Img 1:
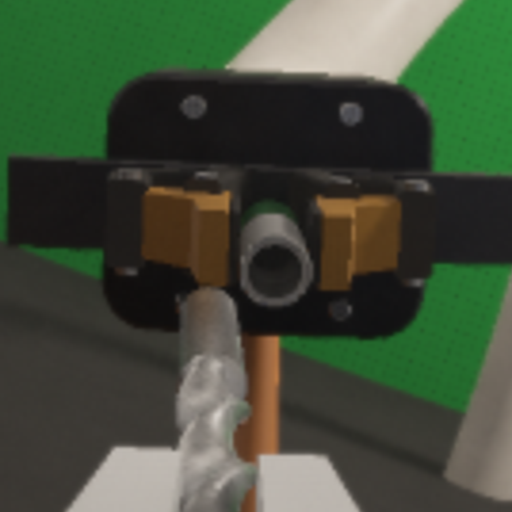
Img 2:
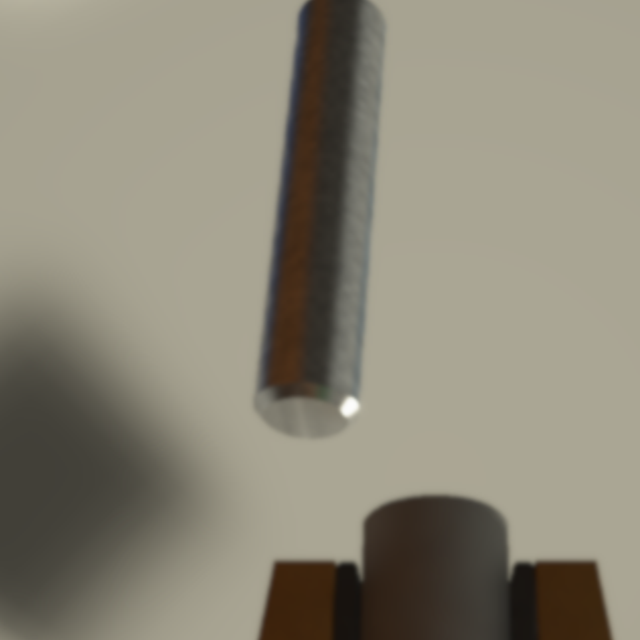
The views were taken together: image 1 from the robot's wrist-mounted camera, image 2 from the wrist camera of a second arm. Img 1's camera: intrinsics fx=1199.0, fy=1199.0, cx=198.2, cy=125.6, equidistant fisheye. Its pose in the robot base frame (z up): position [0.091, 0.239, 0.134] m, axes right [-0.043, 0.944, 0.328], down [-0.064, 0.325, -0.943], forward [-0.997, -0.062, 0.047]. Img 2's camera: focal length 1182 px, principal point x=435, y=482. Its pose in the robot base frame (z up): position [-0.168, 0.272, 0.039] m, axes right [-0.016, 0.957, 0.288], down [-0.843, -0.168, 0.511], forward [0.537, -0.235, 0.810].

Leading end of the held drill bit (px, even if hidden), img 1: x=208, y=313
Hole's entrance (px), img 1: x=275, y=272
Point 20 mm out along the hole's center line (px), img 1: x=279, y=296
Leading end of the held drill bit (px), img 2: x=305, y=419
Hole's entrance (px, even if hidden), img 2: x=435, y=522
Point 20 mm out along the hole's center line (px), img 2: x=435, y=326
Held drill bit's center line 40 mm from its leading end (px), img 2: x=338, y=65
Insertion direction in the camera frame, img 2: [0.00, 0.91, -0.42]
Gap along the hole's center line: 6.9 mm
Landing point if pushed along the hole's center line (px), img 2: x=301, y=493
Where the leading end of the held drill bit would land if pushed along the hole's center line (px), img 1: x=209, y=304

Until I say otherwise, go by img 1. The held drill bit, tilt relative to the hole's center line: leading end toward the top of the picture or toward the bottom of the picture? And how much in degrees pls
Down, 1 degree

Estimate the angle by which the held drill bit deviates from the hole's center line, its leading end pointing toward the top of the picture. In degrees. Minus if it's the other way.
-1

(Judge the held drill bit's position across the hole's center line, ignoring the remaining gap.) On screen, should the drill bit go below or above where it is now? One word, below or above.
above

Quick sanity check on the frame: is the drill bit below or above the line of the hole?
Below

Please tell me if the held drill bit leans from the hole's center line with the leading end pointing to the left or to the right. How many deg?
Left, 2 degrees

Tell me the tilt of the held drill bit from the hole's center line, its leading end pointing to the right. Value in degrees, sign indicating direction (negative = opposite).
-2

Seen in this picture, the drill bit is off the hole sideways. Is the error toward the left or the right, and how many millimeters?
Toward the left, 11.2 mm

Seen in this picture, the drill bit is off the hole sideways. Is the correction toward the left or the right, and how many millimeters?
Toward the right, 11.2 mm
